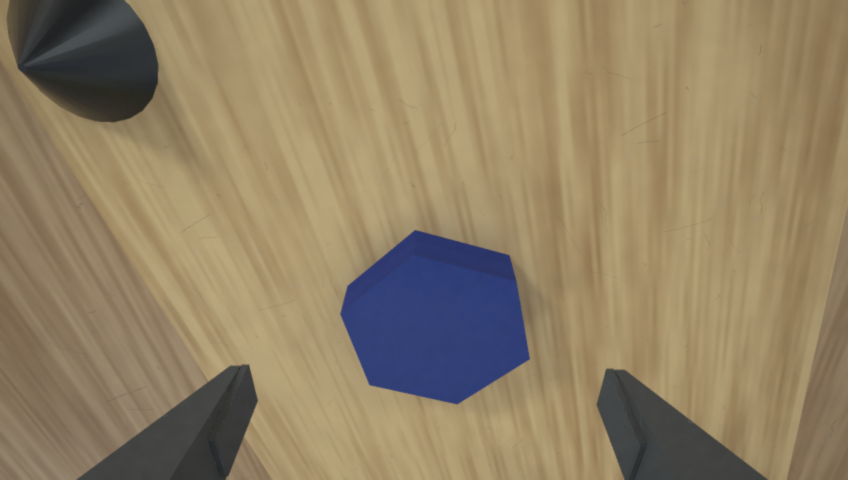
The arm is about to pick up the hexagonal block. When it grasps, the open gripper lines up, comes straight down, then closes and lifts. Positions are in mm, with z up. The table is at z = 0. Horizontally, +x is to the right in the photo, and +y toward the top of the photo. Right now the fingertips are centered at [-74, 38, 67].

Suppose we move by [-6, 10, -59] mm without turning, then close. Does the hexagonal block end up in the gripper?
No

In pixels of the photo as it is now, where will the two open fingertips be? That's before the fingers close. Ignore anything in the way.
[282, 244] and [541, 247]

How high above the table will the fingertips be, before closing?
8 mm

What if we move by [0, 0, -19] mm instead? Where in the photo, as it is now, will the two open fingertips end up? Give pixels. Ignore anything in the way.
[273, 336] and [582, 340]

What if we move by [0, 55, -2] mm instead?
[214, 204] and [642, 207]
